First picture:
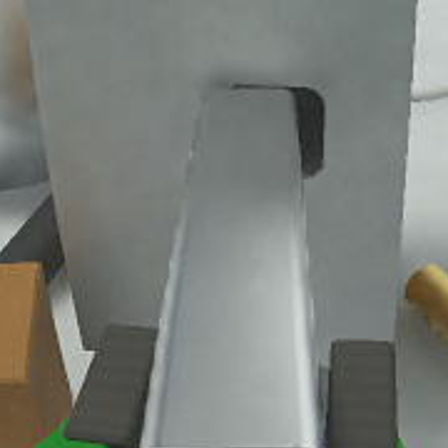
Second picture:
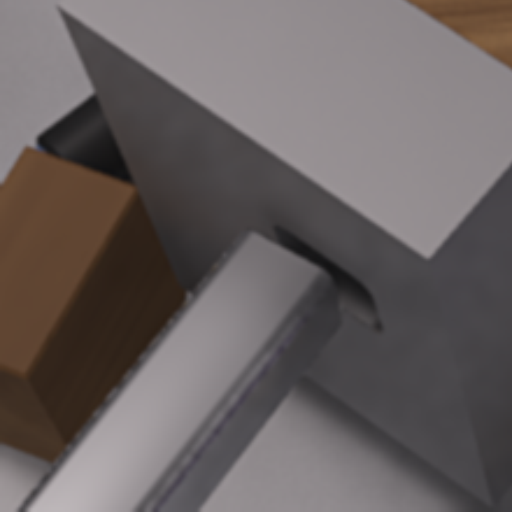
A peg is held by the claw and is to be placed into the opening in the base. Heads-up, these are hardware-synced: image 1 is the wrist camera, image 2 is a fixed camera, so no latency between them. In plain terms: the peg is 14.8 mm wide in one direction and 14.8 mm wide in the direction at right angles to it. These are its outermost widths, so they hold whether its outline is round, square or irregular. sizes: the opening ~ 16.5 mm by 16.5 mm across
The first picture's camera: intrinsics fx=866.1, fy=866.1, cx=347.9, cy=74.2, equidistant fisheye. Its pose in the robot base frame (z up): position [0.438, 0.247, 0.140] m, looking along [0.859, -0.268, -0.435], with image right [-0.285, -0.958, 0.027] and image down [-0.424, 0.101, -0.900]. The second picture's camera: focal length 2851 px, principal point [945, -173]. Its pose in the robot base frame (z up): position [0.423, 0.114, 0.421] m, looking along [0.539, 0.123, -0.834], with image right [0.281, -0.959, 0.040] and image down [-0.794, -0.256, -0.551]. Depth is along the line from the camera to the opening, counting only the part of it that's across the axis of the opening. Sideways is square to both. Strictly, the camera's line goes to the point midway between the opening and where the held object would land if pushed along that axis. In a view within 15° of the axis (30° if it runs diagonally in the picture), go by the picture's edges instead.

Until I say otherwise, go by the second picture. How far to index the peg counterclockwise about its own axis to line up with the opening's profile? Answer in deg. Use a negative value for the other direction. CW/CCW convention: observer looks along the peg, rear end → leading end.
0
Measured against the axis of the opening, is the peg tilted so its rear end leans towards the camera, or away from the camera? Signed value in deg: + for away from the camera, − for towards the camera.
-8
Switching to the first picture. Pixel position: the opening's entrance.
[271, 134]
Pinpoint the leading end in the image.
[248, 131]
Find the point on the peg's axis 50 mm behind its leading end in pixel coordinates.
[240, 323]
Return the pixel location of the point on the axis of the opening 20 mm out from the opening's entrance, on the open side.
[257, 205]
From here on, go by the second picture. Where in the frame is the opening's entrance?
[328, 280]
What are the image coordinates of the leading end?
[294, 276]
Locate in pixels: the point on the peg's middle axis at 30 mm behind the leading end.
[151, 457]
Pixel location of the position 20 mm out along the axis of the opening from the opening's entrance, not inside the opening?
[225, 397]
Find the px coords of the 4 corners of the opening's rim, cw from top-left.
[271, 220], [368, 287], [384, 338], [290, 273]
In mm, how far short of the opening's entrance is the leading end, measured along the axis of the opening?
2.7 mm
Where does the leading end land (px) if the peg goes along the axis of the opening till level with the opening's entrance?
[307, 261]
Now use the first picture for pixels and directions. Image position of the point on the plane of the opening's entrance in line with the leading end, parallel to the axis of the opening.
[250, 123]
